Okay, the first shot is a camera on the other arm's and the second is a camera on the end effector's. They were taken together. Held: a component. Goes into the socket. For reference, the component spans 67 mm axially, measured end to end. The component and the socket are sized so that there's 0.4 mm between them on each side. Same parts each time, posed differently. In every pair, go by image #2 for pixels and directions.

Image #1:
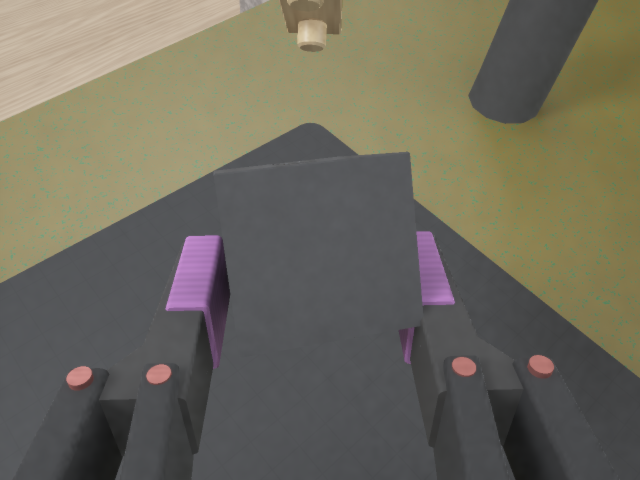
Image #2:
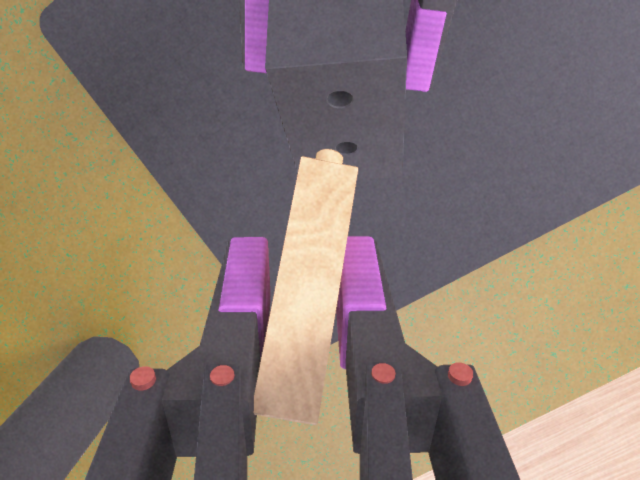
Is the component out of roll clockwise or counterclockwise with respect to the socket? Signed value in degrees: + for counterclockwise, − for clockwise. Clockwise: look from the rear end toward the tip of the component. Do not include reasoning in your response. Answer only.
-13
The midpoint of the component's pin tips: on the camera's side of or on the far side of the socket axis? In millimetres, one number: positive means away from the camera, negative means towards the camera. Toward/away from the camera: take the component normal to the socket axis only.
-15.9
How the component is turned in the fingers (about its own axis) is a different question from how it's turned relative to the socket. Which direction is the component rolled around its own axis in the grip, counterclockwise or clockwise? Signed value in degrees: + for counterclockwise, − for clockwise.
-4
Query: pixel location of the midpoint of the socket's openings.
(343, 125)
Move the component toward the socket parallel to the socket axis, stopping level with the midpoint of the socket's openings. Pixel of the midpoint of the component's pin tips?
(324, 95)
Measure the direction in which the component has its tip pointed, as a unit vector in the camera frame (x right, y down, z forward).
[0.16, -0.94, 0.31]

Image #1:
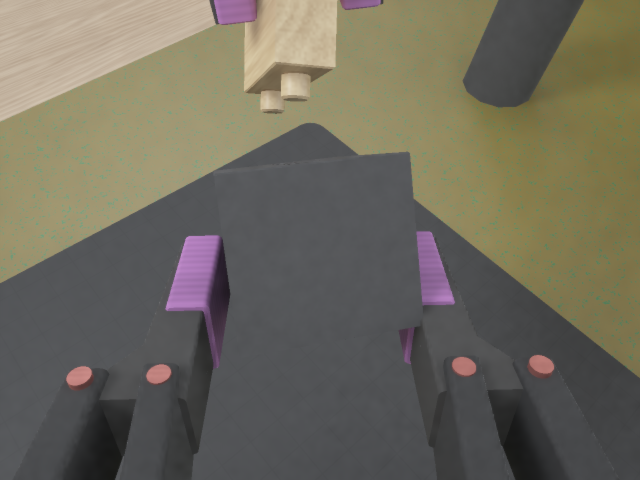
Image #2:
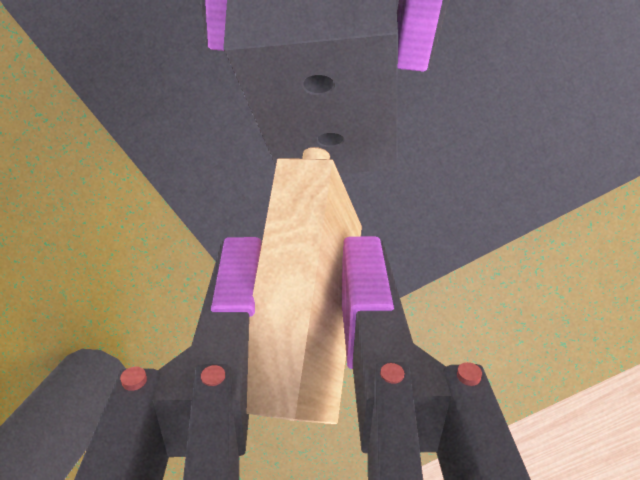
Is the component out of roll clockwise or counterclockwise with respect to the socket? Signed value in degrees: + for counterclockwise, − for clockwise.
5
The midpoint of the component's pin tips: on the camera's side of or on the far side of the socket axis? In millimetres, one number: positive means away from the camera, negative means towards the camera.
8.1
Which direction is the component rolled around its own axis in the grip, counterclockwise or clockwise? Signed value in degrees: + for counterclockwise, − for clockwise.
15
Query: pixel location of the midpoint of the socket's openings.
(325, 115)
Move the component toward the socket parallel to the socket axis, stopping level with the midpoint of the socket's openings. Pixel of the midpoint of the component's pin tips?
(327, 130)
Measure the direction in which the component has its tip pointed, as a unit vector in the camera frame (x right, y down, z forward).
[0.14, -0.94, 0.31]

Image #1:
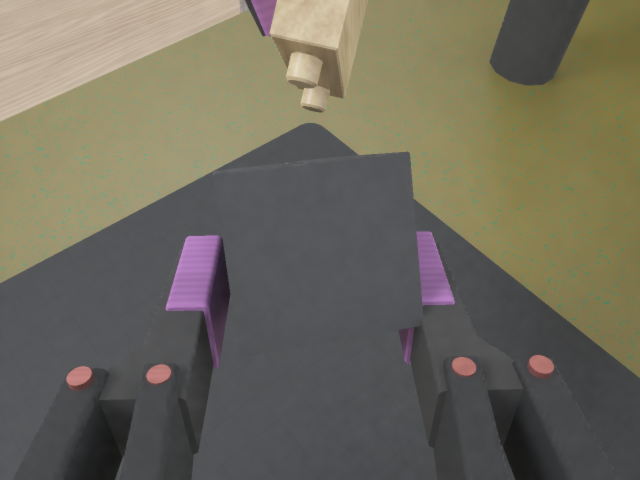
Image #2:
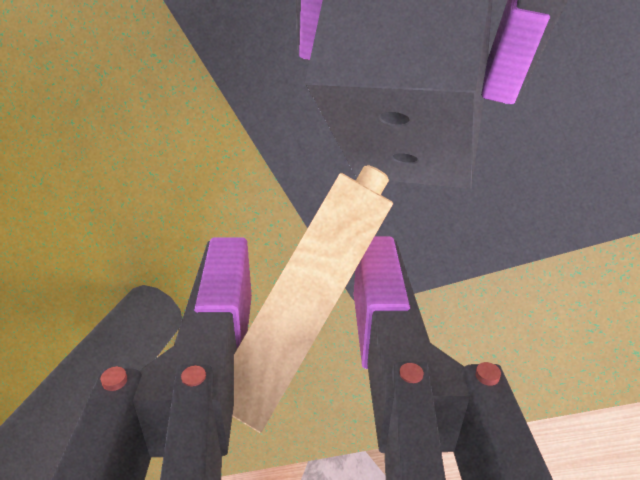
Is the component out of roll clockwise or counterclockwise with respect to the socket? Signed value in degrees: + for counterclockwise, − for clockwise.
-16
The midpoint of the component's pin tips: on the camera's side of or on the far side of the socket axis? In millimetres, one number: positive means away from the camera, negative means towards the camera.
-4.9
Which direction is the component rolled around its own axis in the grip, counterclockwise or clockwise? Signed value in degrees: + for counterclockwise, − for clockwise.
3
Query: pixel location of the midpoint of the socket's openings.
(400, 140)
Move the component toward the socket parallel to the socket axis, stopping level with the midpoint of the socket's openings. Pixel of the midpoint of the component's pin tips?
(382, 130)
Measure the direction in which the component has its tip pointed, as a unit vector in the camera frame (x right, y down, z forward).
[0.50, -0.86, 0.06]

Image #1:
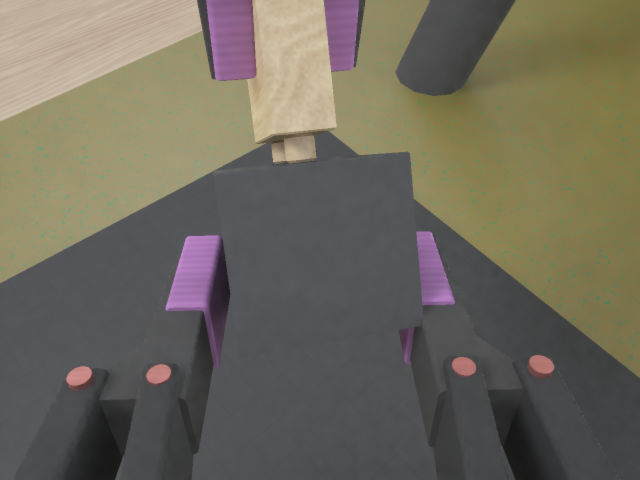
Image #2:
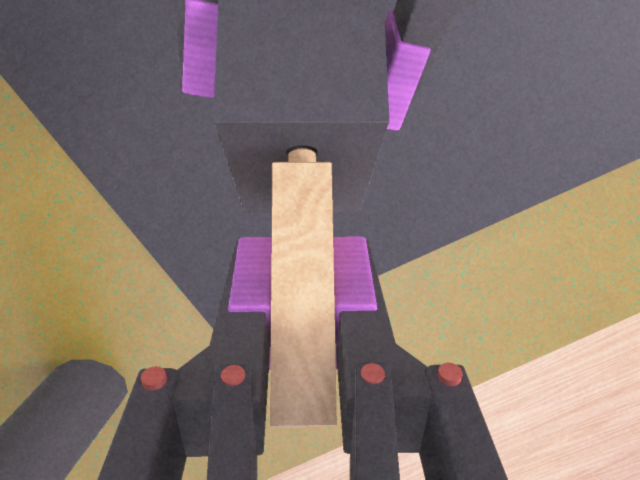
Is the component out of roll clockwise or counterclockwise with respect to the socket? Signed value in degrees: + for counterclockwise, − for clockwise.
0
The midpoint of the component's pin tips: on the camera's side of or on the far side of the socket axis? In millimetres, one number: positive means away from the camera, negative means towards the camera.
0.0
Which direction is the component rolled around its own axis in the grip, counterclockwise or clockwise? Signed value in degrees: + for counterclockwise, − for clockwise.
0
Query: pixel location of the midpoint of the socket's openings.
(302, 172)
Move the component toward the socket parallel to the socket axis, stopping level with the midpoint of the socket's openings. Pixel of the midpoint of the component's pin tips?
(302, 172)
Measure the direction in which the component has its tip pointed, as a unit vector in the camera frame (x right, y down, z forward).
[-0.01, -0.96, 0.26]

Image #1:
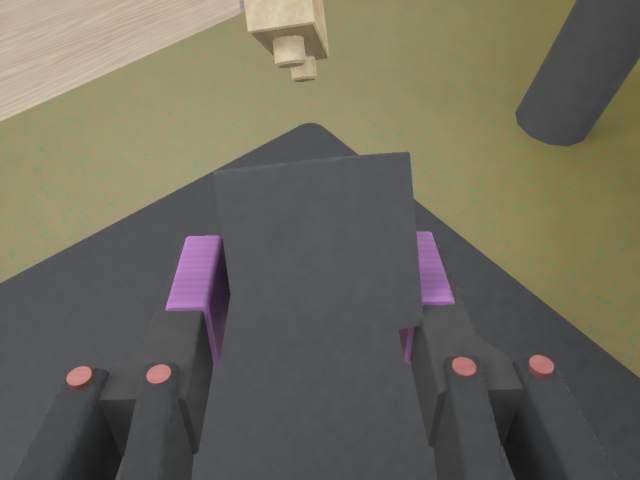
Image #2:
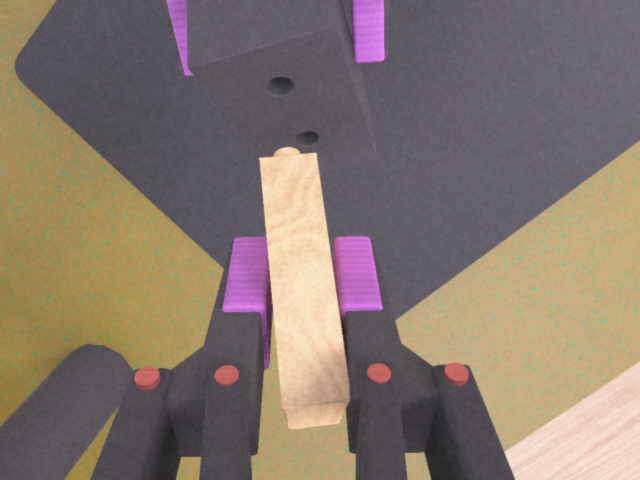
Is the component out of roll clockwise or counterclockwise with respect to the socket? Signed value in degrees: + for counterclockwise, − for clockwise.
-16
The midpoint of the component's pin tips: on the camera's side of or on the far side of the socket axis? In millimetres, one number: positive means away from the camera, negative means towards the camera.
1.0
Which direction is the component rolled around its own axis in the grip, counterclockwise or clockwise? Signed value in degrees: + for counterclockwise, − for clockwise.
0
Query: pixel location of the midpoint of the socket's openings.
(294, 115)
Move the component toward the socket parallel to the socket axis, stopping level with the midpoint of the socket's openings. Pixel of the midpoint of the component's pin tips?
(282, 118)
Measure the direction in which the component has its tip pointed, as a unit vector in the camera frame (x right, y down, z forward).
[-0.12, -0.90, 0.41]

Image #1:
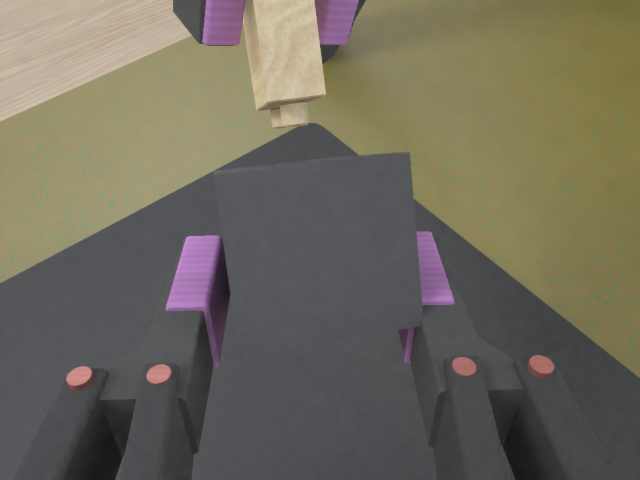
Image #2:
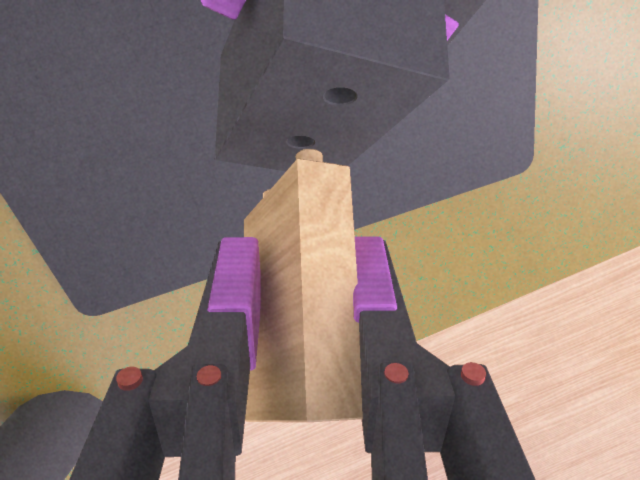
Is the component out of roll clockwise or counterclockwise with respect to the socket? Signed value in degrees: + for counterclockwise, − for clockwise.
-1
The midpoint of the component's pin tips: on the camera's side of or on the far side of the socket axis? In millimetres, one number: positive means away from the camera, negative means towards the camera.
13.5
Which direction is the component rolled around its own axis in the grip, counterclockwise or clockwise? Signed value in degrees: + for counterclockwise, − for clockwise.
-22
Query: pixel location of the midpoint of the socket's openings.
(318, 121)
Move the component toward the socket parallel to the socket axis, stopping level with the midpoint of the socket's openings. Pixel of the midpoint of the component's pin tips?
(290, 142)
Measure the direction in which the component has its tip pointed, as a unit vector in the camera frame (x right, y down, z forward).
[-0.05, -0.95, 0.30]
